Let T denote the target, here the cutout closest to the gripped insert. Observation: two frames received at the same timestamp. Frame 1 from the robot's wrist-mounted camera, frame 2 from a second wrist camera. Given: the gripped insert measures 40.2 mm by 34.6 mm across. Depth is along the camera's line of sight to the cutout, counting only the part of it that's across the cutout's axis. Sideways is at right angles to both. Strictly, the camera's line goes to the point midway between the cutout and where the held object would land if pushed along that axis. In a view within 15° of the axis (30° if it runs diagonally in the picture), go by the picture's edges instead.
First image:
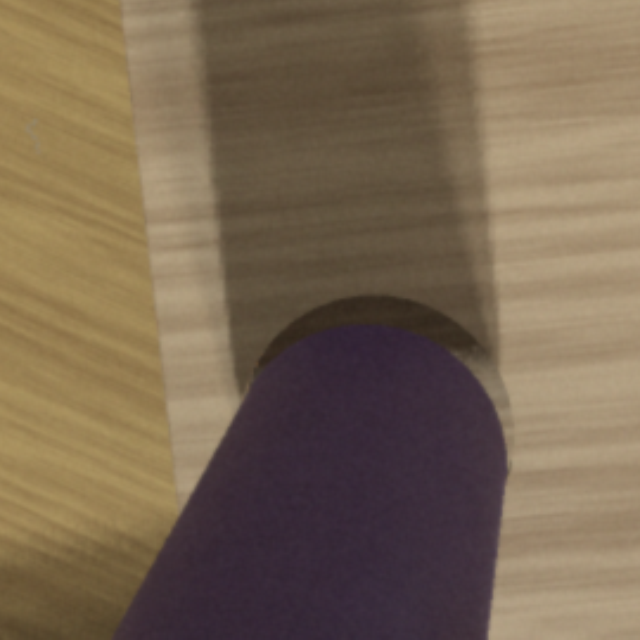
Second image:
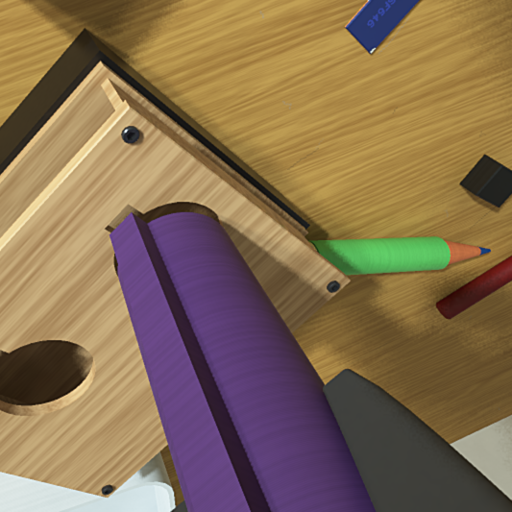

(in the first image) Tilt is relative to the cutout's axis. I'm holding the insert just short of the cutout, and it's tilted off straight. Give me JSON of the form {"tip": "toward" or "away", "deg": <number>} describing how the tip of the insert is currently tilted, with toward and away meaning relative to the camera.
{"tip": "toward", "deg": 5}
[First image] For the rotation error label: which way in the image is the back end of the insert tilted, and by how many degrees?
Right, 2°
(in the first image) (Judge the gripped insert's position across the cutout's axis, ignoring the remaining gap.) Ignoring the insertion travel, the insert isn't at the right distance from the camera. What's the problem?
It's too far from the camera.
